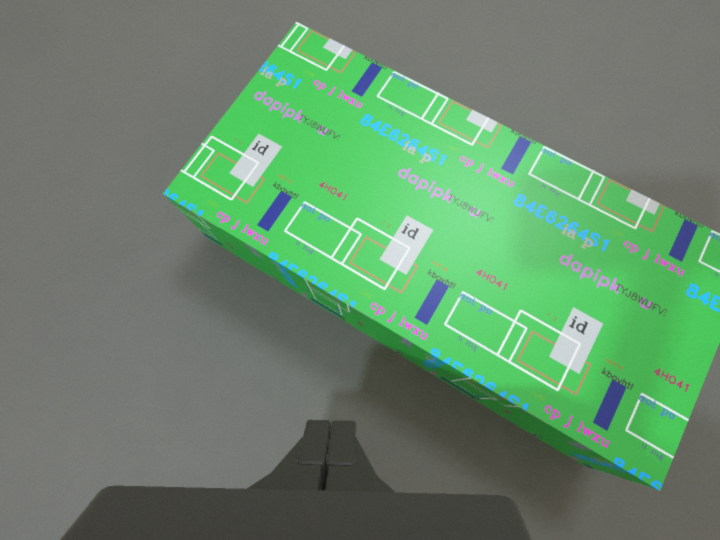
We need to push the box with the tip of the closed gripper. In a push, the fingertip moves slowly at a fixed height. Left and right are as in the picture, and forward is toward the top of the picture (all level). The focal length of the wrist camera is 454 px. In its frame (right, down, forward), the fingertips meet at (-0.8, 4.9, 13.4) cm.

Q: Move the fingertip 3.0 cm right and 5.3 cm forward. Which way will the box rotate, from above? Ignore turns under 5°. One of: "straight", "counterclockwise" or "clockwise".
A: straight

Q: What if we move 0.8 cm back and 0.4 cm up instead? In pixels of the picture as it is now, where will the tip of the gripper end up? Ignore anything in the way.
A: (330, 468)

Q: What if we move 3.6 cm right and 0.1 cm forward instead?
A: (455, 431)

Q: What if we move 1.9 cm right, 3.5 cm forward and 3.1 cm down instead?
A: (389, 332)

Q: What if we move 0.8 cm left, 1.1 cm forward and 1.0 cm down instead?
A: (309, 397)
